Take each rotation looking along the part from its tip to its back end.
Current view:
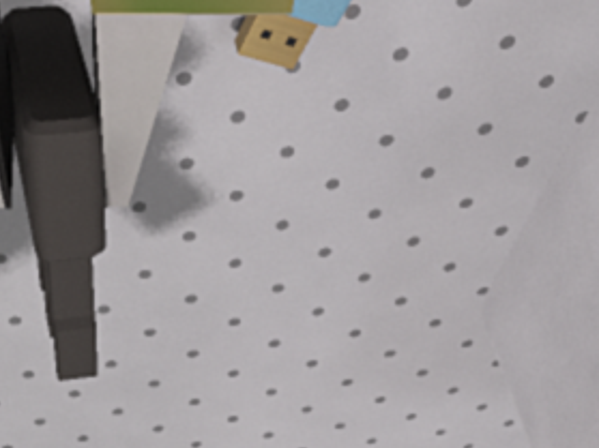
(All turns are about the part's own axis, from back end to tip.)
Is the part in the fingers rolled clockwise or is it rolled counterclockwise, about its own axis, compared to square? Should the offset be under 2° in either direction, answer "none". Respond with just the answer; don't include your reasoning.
clockwise
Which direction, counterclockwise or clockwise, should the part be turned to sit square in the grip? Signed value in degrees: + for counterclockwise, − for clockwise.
+9.2
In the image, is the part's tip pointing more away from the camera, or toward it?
away
